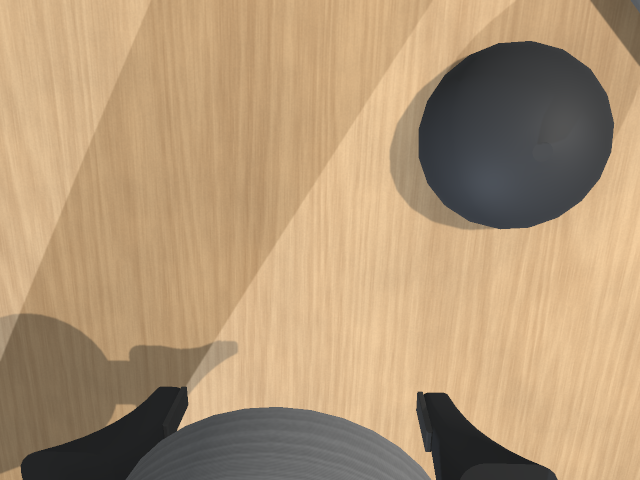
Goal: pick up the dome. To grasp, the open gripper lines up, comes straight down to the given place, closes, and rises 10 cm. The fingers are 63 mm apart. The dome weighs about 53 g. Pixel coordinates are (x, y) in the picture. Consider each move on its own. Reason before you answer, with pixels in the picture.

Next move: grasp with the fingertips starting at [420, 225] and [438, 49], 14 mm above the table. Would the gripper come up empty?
Way in: clear.
The fingers overlap it by 5 mm from their tips.
They only catch its edge, so the first finger pushes it aside.
Answer: Yes.

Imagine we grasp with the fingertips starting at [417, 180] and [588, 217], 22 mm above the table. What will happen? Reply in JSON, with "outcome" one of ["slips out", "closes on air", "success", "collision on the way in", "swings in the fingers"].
Way in: clear.
The fingers overlap it by 8 mm from their tips.
They meet a corner or a slope.
That's too steep for friction to hold.
Answer: {"outcome": "slips out"}
